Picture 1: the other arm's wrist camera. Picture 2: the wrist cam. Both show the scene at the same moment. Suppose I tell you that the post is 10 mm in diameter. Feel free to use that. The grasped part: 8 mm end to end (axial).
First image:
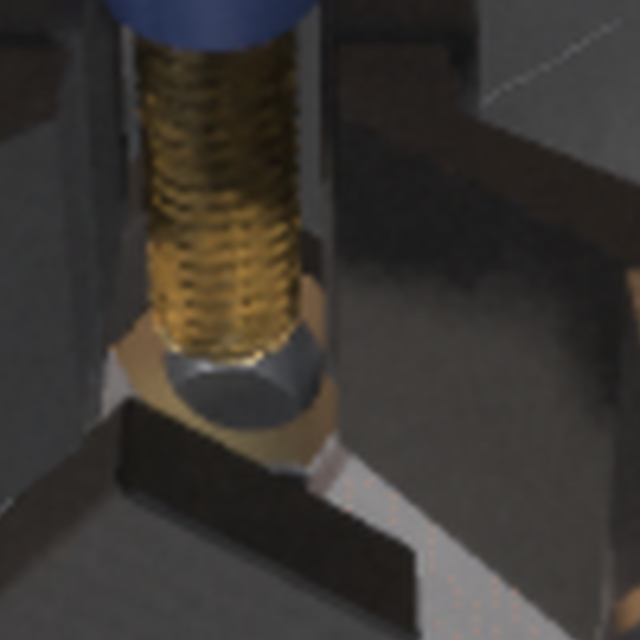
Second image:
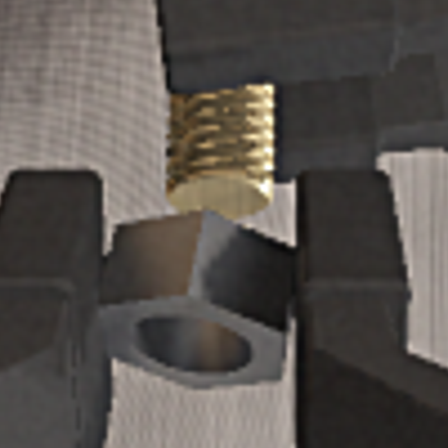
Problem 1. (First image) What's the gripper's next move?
Swing the grasped part's rear end 7° to the right and 9° nearer to the camera, pivoting on its leading end. Shift the grasped part 1 mm to the left and 1 mm nearer to the camera. Then slide it straight on.
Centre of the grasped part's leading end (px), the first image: [245, 362]
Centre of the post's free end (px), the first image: [227, 313]
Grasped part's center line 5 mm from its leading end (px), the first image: [237, 404]
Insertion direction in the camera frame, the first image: [-0.01, -0.82, -0.57]
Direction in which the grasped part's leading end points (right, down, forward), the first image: [0.13, -0.72, -0.68]
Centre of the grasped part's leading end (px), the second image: [208, 260]
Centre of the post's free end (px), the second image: [219, 199]
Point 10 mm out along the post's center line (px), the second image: [217, 304]
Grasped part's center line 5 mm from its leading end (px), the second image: [198, 309]
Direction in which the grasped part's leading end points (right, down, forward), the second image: [0.15, -0.85, 0.51]
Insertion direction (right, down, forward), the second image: [0.00, -0.92, 0.39]
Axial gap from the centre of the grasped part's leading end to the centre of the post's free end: 5 mm
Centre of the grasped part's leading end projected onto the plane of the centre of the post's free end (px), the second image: [209, 204]
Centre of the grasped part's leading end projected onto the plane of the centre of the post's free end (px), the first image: [243, 303]

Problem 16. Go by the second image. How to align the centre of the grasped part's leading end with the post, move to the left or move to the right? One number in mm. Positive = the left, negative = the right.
-1

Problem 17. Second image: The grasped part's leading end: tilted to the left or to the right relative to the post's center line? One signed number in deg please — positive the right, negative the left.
9

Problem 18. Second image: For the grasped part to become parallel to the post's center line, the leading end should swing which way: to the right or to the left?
Left
